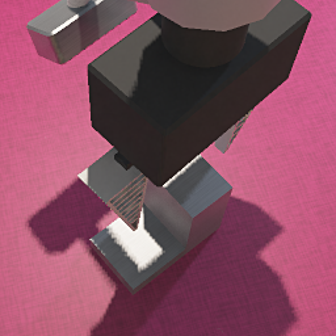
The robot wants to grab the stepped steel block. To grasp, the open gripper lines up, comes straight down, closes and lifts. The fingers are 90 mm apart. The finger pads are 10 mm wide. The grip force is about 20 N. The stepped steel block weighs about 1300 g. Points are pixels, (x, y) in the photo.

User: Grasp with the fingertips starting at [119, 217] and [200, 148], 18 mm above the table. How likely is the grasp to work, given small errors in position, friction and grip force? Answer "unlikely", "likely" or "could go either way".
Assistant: could go either way
